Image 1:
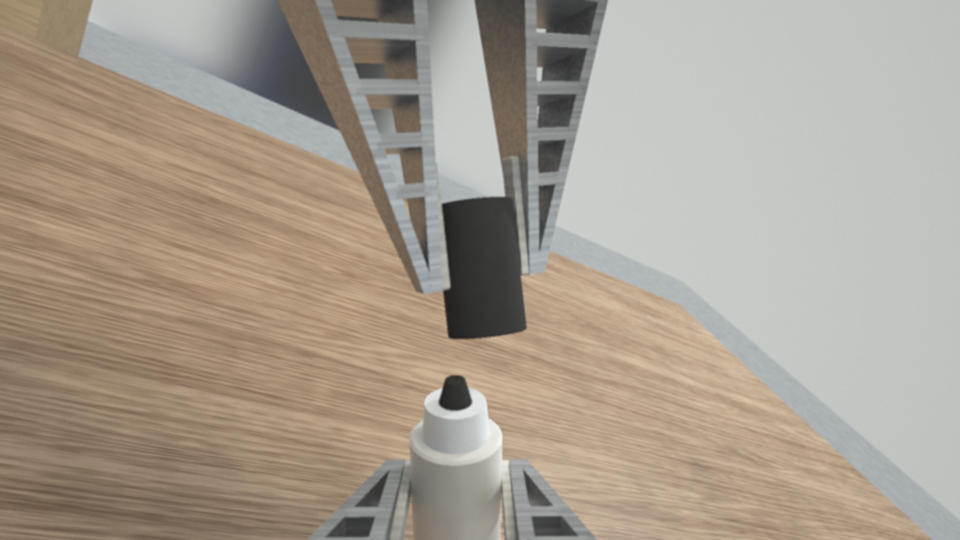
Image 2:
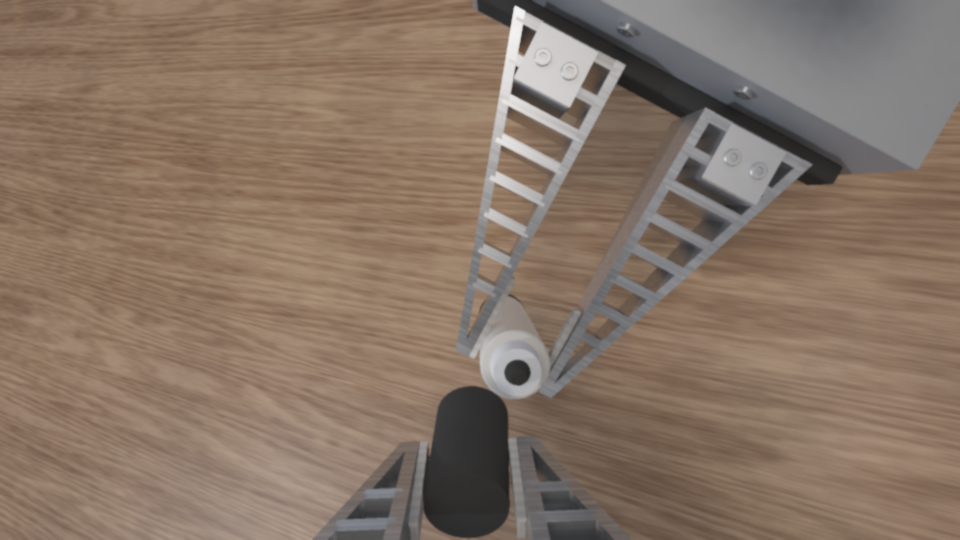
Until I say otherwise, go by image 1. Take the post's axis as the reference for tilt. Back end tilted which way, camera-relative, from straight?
Away from the camera.
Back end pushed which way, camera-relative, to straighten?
Toward the camera.
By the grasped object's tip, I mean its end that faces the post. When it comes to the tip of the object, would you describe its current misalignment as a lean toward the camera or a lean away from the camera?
Toward
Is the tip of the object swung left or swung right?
It's swung right.
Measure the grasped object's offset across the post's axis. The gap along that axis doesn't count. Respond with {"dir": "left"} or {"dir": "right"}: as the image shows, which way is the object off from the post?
{"dir": "right"}
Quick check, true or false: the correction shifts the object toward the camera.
True
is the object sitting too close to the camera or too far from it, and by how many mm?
too far from the camera, 13.1 mm
